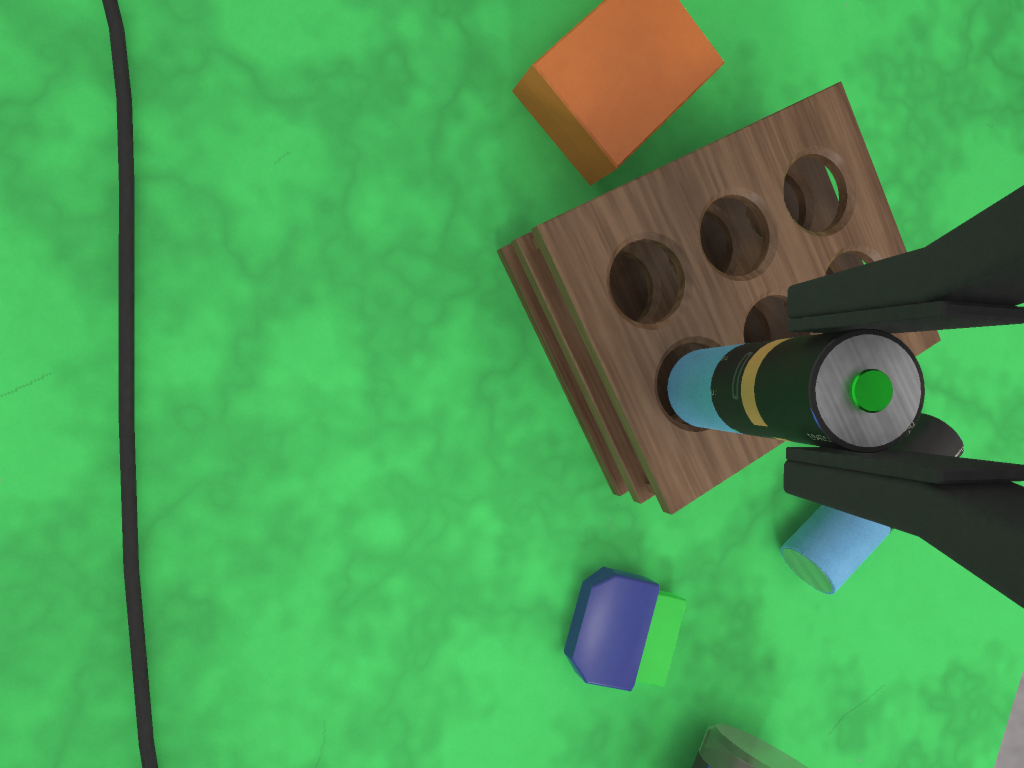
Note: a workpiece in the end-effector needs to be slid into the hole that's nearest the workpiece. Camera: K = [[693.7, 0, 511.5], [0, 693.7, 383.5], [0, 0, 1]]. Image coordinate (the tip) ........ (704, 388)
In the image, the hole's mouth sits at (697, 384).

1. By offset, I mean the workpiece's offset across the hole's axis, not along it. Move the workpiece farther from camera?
No
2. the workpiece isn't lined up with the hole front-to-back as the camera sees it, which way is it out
back, away from the camera
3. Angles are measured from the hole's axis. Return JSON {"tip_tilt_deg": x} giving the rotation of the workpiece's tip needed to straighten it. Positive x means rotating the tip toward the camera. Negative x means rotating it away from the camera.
{"tip_tilt_deg": 11.1}
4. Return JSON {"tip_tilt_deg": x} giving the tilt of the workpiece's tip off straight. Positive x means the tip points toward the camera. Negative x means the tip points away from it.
{"tip_tilt_deg": -11.1}
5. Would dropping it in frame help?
No
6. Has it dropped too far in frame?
Yes
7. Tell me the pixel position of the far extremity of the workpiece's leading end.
(742, 388)
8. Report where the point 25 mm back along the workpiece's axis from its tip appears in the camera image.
(747, 388)
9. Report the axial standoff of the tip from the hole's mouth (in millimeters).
2.0
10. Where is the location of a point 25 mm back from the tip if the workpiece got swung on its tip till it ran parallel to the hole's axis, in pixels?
(765, 389)
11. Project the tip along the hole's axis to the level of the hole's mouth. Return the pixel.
(700, 388)
